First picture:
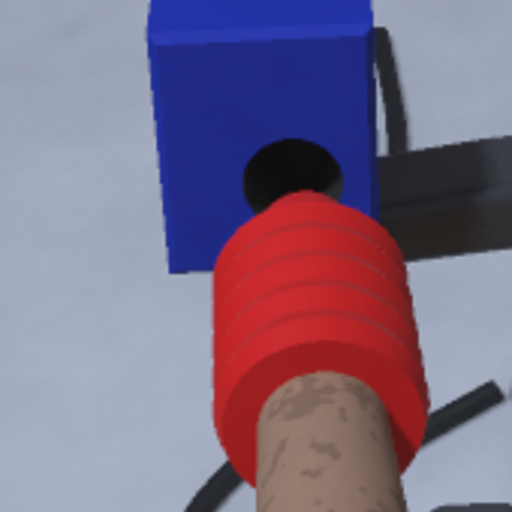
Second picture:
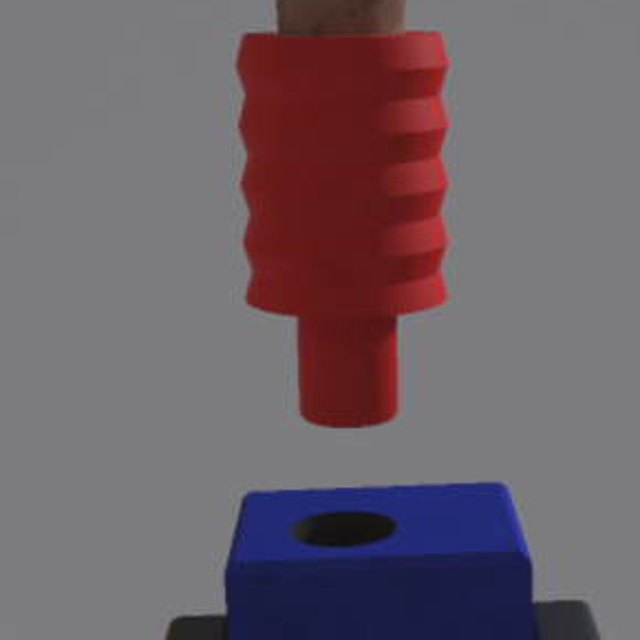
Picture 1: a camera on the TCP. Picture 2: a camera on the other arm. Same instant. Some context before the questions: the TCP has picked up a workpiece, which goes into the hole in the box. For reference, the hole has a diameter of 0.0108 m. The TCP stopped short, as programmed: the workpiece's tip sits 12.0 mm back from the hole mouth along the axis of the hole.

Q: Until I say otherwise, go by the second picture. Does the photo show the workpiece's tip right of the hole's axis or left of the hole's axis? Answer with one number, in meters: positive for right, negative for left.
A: 0.0010
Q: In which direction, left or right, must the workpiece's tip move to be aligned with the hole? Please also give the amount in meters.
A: left, 0.0010 m
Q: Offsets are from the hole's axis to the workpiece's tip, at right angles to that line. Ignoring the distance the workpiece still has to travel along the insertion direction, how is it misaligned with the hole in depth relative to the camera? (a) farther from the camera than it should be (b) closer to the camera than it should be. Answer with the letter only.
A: b
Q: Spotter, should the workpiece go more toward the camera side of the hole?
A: No
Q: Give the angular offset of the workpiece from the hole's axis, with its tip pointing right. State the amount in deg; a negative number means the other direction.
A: -1.4
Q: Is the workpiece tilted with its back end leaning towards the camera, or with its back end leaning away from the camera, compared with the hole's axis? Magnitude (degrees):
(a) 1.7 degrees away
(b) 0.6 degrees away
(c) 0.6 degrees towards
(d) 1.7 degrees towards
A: d
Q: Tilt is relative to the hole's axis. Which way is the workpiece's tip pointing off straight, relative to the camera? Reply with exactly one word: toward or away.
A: away
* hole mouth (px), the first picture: (292, 183)
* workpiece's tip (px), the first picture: (305, 231)
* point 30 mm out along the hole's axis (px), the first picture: (296, 338)
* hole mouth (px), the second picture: (343, 528)
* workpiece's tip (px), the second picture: (348, 414)
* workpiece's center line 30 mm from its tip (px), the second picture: (342, 92)
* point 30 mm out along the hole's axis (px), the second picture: (329, 224)
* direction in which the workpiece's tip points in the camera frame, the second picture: [0.00, 0.95, 0.32]
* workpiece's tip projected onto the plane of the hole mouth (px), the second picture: (353, 532)
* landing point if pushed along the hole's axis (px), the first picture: (303, 174)
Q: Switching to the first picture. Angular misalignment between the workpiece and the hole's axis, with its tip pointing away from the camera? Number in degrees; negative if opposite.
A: 1.5
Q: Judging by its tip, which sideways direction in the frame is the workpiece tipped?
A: Left
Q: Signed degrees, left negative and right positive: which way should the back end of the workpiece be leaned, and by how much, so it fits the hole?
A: -1.7°
